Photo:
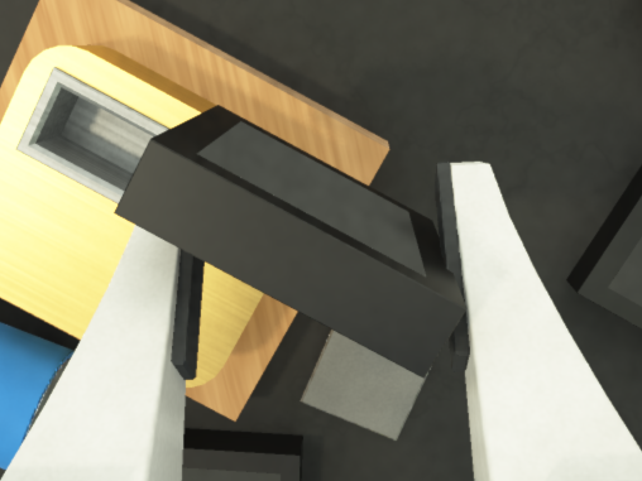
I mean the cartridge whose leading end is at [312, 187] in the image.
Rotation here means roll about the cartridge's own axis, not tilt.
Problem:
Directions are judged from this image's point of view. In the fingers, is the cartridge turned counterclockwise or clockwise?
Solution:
Clockwise

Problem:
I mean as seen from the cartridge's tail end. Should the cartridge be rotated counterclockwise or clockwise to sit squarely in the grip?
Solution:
Counterclockwise
